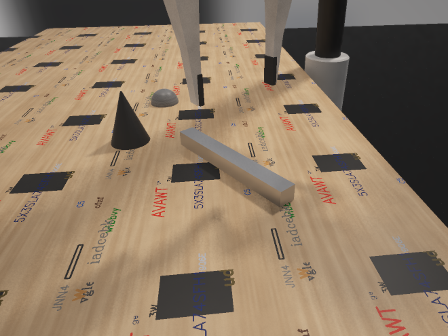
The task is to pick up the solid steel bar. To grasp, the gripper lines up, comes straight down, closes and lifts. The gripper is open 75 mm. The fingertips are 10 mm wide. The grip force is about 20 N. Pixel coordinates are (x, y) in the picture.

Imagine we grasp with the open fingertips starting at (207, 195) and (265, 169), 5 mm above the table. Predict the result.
It's held firmly, and lifts cleanly.
